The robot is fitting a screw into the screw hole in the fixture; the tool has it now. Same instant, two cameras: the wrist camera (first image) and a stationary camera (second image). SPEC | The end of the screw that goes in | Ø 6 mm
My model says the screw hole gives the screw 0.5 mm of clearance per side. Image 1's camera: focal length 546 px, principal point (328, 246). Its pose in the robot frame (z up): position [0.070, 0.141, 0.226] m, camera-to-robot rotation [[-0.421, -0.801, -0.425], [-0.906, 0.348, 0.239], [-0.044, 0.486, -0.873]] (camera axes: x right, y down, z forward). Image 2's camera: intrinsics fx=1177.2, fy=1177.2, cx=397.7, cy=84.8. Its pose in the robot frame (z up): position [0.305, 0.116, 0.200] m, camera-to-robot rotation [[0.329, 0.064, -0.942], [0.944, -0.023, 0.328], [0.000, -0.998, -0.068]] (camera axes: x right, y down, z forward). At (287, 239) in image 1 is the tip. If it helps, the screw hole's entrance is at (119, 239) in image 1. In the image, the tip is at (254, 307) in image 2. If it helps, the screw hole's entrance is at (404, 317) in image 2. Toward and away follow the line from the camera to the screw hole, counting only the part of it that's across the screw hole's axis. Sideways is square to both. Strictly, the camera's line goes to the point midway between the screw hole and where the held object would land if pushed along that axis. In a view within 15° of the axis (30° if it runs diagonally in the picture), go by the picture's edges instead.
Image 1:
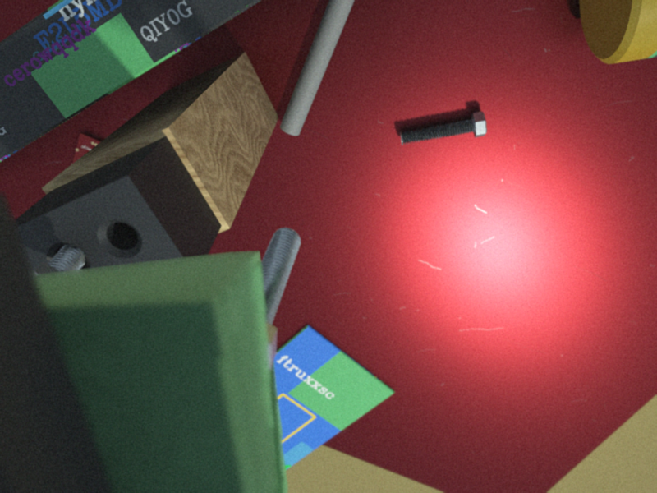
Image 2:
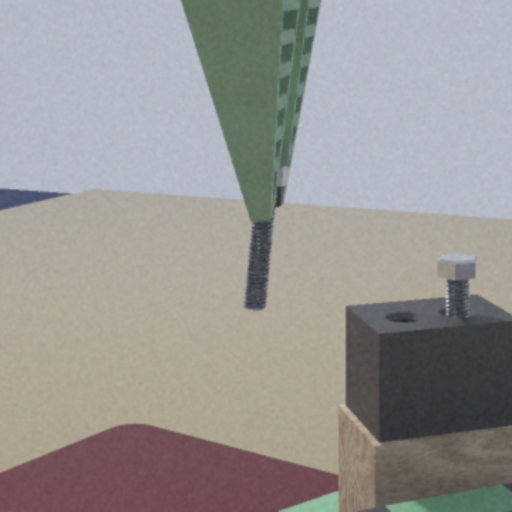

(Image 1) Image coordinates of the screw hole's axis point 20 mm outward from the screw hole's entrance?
(78, 290)

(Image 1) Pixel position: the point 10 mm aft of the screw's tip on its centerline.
(276, 265)

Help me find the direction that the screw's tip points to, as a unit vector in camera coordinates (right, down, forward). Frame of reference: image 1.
[0.14, -0.52, 0.84]

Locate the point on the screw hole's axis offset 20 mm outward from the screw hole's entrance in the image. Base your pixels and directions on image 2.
(404, 235)

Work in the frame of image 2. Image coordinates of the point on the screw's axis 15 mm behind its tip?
(260, 247)

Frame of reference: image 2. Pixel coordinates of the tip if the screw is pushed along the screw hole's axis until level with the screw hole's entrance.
(254, 315)

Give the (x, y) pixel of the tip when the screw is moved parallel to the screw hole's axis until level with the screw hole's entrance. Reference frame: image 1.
(287, 235)

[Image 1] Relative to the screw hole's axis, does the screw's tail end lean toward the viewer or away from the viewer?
Away

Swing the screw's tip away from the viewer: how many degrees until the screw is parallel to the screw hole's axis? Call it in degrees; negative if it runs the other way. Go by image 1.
+5

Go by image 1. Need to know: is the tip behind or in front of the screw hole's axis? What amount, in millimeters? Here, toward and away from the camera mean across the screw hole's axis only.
19.7 mm in front

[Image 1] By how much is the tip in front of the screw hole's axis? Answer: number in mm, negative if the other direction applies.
+19.7

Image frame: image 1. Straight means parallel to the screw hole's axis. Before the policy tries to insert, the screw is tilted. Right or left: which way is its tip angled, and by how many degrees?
Right, 3 degrees

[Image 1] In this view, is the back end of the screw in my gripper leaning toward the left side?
Yes

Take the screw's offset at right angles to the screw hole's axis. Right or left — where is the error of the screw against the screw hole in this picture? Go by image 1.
Right

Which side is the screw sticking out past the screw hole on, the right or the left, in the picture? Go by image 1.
right
